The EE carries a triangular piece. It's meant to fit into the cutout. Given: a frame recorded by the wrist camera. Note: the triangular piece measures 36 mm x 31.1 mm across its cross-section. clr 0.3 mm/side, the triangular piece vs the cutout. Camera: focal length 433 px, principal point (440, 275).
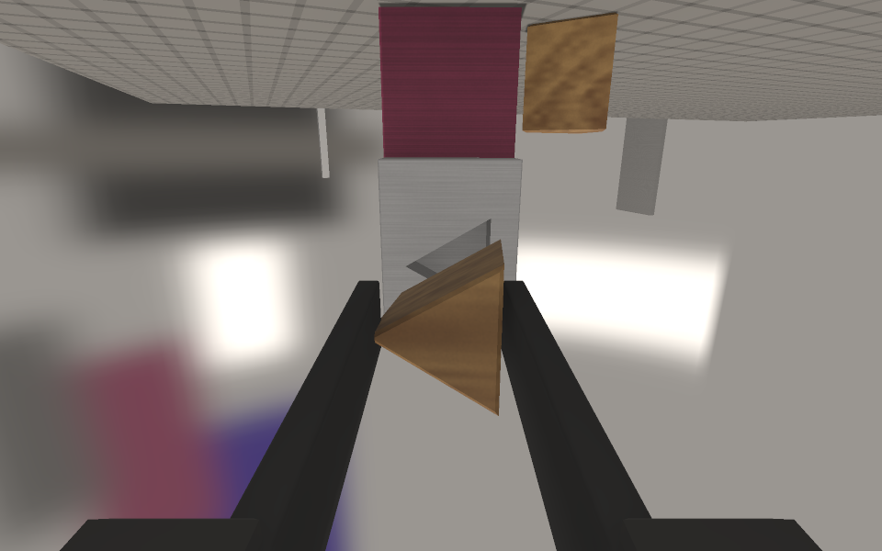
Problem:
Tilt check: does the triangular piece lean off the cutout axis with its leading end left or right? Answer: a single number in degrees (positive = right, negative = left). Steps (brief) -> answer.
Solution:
Leading end at (466, 293)
30 mm back along its center line: (459, 323)
If it were straight, that would be at (472, 332)
The difference has a component of 11.8 px left
At about 3.95 px/mm, that's 11.8 / 3.95 = 3.0 mm
Its rear end leans asin(3.0 / 30) = 6° that way, so its leading end points right
Answer: 6
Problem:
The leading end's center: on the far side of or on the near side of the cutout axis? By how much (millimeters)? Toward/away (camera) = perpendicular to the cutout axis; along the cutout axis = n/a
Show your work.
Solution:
Leading end at (466, 293), cutout at (461, 266)
Gap along the axis ≈ 28.2 mm
Pushed straight in, it lands at (462, 269)
Its miss has a component of 3.0 px to the far side
Scale that way ≈ 2.51 px/mm
Offset = 3.0 / 2.51 = 1.2 mm
Answer: far side, 1.2 mm
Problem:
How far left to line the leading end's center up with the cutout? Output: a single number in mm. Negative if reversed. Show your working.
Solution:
Leading end at (466, 293), cutout at (461, 266)
Gap along the axis ≈ 28.2 mm
Pushed straight in, it lands at (462, 269)
Its miss has a component of 0.1 px right
Scale that way ≈ 2.62 px/mm
Offset = 0.1 / 2.62 = 0.0 mm
Answer: 0.0
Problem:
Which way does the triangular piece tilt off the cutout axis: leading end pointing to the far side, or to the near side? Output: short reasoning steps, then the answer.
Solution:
If it were straight, the triangular piece would be seen about 20° from end-on
It's seen about 15° from end-on
Its rear end leans 20 - 15 = 5° to the near side, so its leading end points to the far side
Answer: far side
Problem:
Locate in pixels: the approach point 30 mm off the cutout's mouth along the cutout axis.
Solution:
(465, 292)
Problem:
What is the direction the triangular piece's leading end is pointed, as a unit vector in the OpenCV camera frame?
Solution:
[0.12, -0.21, 0.97]
